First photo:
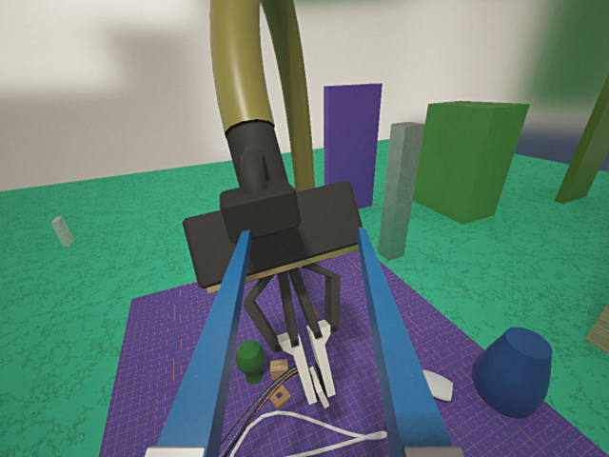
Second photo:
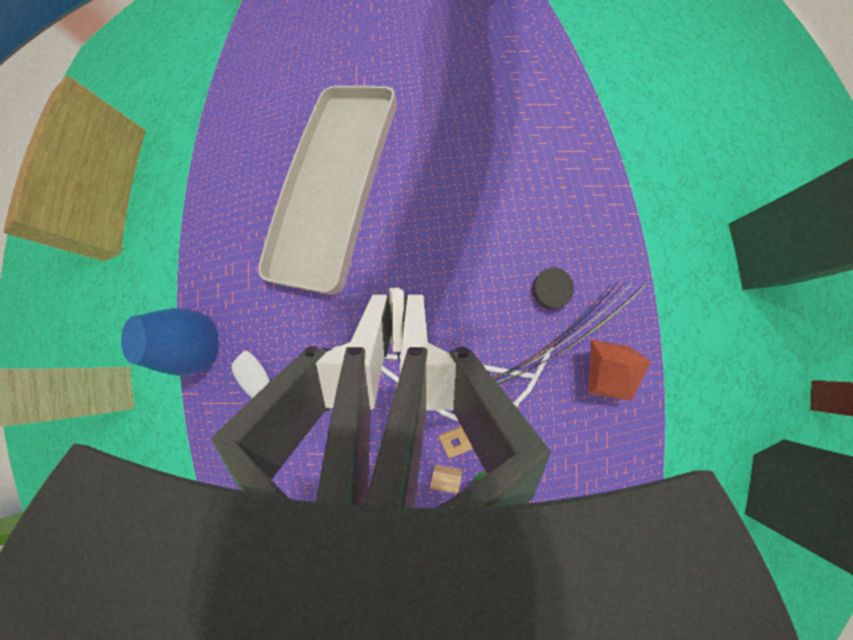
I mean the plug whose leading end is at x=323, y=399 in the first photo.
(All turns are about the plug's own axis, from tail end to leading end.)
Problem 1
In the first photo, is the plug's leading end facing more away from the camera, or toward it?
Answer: toward
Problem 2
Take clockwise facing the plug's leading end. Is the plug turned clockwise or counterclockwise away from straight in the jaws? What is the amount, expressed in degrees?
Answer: 10° counterclockwise
